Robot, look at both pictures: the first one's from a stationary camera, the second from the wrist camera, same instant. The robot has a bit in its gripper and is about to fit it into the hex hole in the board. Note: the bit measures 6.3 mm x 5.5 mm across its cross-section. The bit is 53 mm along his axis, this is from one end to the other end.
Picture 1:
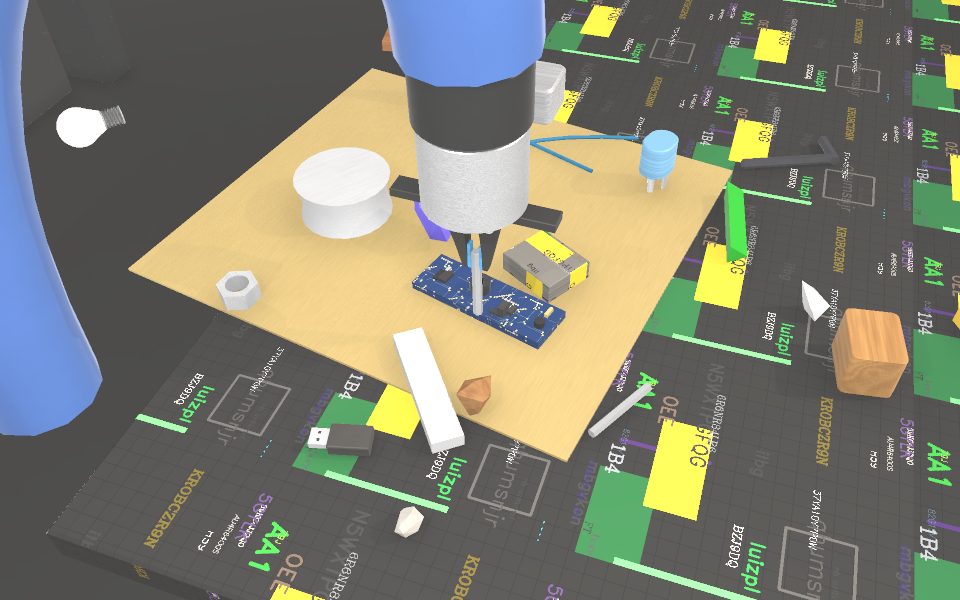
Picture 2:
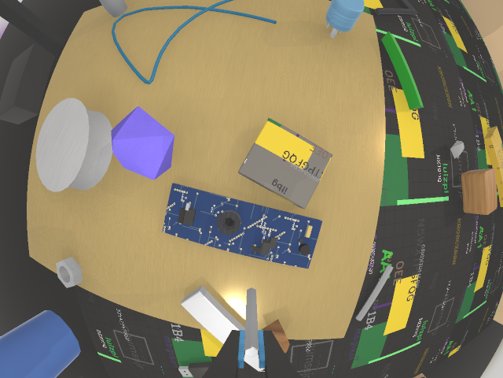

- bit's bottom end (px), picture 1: (478, 312)
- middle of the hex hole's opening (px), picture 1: (480, 280)
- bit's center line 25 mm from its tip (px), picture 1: (477, 284)
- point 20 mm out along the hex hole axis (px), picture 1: (479, 258)
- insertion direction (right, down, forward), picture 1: [0.02, 0.70, 0.71]
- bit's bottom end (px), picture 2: (251, 291)
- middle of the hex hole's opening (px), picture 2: (228, 223)
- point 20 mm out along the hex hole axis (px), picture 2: (224, 229)
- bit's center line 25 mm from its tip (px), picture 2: (251, 314)
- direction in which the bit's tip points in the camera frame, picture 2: [0.00, 0.00, 1.00]
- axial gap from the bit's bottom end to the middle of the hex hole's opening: 12 mm
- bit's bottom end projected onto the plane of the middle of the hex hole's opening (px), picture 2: (251, 283)
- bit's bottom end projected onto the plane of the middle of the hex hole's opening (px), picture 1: (478, 325)
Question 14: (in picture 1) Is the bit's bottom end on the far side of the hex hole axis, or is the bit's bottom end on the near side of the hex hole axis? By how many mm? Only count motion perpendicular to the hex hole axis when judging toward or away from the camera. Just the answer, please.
43 mm to the near side
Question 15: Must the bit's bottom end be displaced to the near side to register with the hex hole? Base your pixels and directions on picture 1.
no
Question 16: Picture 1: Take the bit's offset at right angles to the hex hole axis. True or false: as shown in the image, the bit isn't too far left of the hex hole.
False
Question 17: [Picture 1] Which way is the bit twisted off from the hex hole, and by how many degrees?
Counterclockwise, 13.9°
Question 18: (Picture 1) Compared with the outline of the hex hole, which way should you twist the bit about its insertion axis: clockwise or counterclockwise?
Twist it clockwise.
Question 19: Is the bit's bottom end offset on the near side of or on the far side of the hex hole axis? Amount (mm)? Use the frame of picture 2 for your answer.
37 mm to the far side
